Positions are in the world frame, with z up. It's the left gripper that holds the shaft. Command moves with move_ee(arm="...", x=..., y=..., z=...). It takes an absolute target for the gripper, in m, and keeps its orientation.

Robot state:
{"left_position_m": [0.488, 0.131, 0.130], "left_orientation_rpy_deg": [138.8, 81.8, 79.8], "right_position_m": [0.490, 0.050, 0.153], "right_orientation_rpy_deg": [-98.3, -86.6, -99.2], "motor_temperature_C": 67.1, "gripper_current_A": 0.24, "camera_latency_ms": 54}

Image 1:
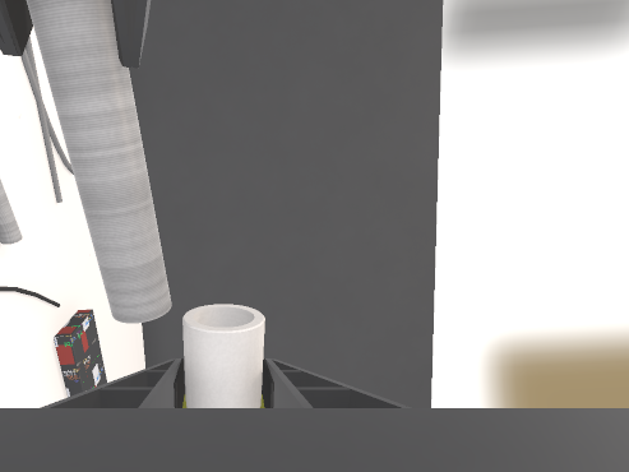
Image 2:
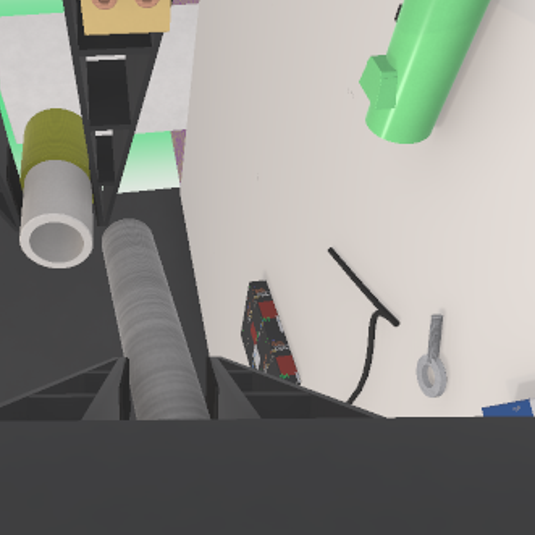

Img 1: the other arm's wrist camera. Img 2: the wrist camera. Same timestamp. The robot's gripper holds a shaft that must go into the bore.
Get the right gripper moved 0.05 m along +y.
move_ee(arm="right", x=0.490, y=0.100, z=0.153)

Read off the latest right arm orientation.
[-98.3, -86.6, -99.2]
